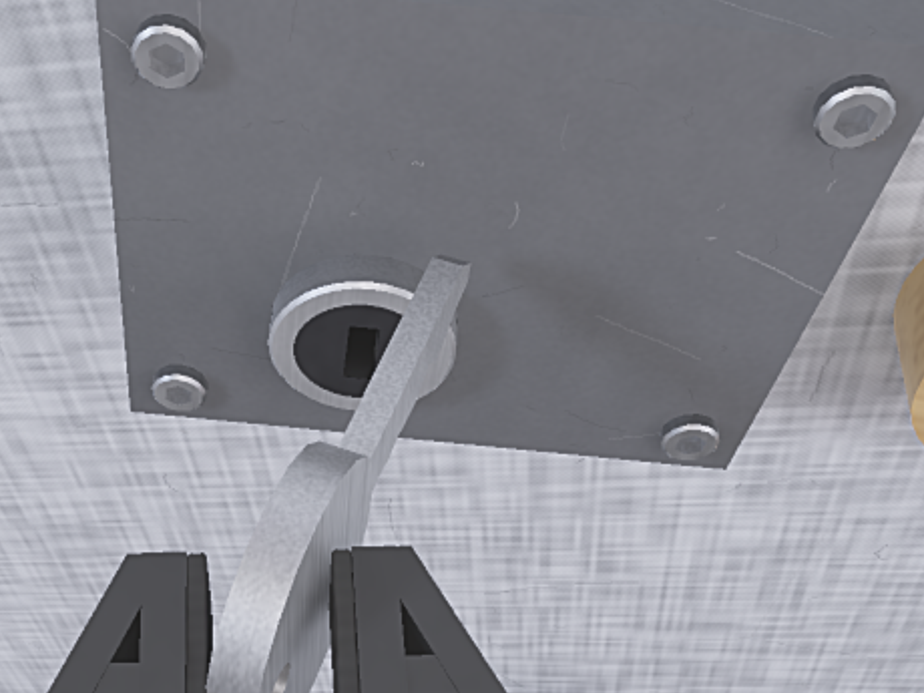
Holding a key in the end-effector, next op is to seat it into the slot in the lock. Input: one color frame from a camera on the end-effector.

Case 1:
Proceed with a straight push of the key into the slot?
Not yet. Tilt the key's rear end 17° to the right, pivoting on its tip. Turn it 3° clockwise, as seen from its rear end. Move the key 0.008 m to the left and 0.012 m away from the viewer. Then guide it straight in.
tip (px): (454, 267)
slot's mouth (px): (361, 353)
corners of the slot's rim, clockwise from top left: (349, 325), (380, 328), (372, 379), (342, 376)
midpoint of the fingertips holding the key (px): (269, 578)
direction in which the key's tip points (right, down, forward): [0.40, -0.79, 0.47]
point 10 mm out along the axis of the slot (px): (354, 438)
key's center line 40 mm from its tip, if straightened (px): (439, 686)
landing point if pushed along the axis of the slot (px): (455, 262)
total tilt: 17°
